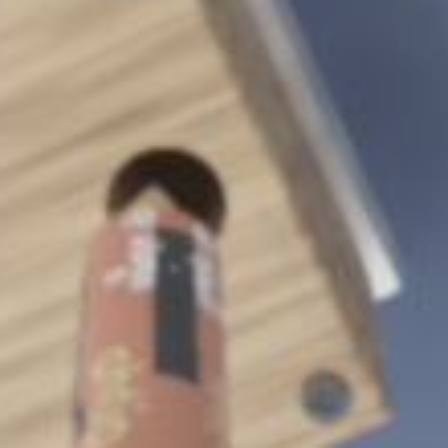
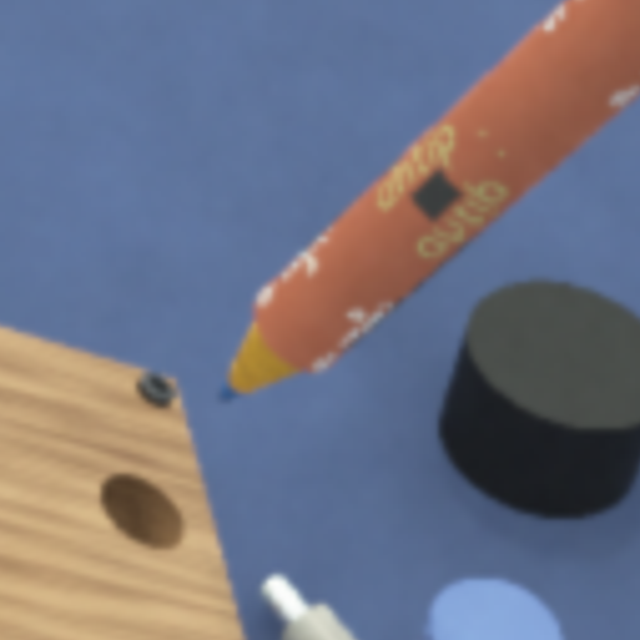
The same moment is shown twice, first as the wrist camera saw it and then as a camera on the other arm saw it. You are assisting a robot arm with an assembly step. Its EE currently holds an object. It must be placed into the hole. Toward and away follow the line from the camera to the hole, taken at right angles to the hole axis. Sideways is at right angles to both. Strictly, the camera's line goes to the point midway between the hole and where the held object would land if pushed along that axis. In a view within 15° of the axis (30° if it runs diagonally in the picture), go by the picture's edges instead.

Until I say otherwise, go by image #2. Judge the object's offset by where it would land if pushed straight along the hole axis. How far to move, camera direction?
5.2 mm toward the camera.
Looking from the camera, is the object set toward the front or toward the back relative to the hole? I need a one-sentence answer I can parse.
It is set toward the back.
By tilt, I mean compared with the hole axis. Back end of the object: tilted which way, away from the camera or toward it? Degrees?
Toward the camera, 12.0°
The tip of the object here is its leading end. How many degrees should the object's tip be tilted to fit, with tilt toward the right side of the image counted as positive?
6.2°
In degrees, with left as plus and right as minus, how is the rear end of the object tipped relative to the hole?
-6.2°
